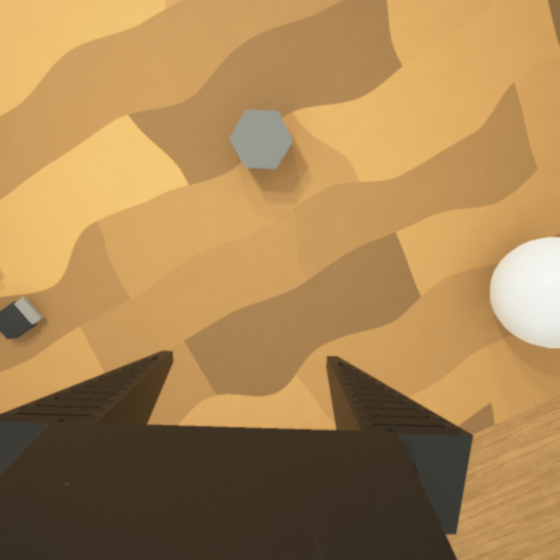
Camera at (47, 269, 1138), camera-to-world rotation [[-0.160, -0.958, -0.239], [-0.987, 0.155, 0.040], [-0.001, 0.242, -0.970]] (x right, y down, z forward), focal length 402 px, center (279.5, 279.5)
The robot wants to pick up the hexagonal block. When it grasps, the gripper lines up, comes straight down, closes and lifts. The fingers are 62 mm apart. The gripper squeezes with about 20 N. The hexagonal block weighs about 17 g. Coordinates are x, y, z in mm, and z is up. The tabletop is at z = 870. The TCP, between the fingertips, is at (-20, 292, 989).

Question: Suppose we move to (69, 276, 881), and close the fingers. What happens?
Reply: It's held firmly, and lifts cleanly.
